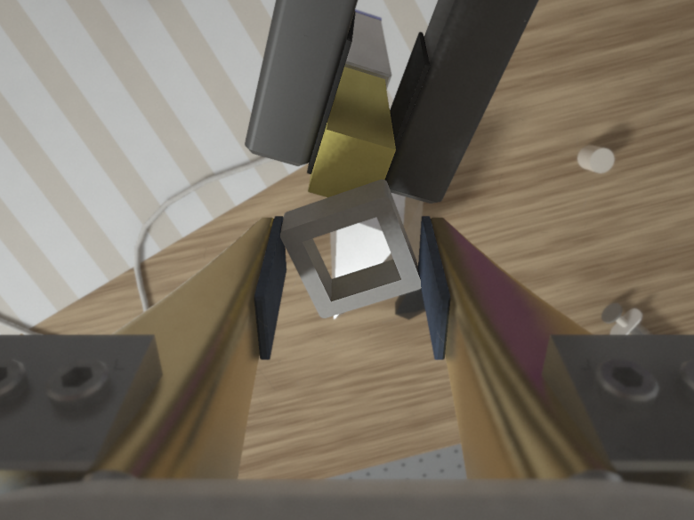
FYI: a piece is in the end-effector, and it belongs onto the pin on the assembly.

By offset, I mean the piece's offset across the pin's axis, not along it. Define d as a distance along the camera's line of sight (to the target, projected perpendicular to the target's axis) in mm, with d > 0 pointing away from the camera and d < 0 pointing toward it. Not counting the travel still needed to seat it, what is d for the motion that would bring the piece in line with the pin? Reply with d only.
-15.2

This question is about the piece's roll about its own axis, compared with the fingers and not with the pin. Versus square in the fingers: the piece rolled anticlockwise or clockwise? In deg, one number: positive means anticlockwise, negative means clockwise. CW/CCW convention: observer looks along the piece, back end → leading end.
20

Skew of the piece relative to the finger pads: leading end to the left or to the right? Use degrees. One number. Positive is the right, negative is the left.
-1

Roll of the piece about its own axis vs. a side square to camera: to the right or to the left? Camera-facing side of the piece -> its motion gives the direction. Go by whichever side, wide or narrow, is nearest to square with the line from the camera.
left

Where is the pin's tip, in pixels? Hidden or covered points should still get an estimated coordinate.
[350, 171]

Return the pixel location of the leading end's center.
[352, 239]

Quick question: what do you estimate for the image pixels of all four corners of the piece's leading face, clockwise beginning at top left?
[282, 212], [385, 177], [418, 265], [322, 295]

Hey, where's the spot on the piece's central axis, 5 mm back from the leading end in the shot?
[352, 252]

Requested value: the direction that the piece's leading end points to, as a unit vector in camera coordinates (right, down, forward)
[-0.01, -0.47, 0.88]

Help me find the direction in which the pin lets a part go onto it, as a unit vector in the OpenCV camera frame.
[0.01, -0.50, 0.87]

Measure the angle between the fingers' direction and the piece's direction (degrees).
1°

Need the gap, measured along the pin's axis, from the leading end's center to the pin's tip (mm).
0.7 mm

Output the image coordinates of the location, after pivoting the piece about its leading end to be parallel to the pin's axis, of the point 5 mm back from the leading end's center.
[352, 253]

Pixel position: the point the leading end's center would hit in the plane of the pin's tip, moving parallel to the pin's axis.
[352, 238]

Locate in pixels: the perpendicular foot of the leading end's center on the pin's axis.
[350, 172]
